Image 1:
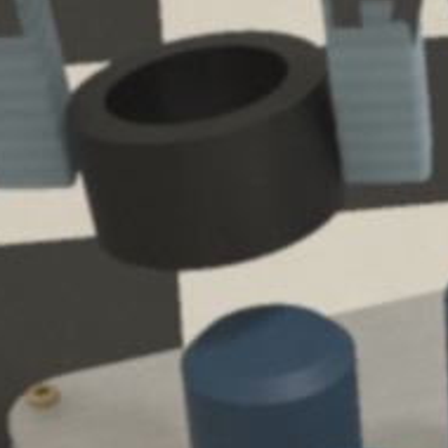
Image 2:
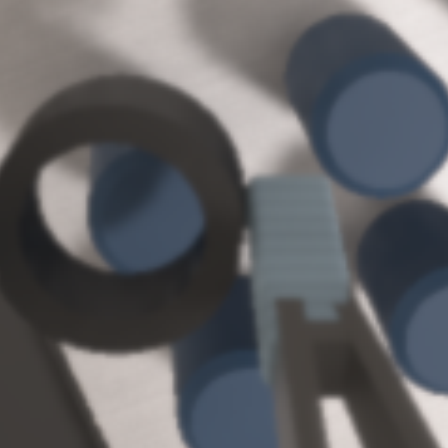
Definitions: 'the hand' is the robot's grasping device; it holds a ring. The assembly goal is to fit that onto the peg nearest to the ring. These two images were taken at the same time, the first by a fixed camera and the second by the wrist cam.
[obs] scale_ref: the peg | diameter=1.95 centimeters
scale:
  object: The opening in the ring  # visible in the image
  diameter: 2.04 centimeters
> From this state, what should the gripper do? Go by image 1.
Swing the ring's tail end 5.5° right, pivoting on its leading end. Move the ring 3.3 mm right and 8.5 mm toward the camera. Then slide it straight on.
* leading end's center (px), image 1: x=223, y=207
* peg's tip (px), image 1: x=266, y=339
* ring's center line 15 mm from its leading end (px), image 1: x=197, y=85
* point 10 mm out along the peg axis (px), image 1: x=259, y=260
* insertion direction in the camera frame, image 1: [0.05, 0.91, 0.41]
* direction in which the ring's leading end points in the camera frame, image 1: [0.15, 0.90, 0.40]
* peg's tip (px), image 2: x=161, y=220
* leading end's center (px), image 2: x=124, y=192
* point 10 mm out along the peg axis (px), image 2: x=164, y=246
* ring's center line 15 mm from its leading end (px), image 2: x=111, y=233
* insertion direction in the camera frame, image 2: [0.00, -0.33, 0.94]
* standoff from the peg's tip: 12.6 mm
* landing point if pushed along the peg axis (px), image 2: x=124, y=162
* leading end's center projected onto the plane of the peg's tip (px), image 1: x=233, y=304
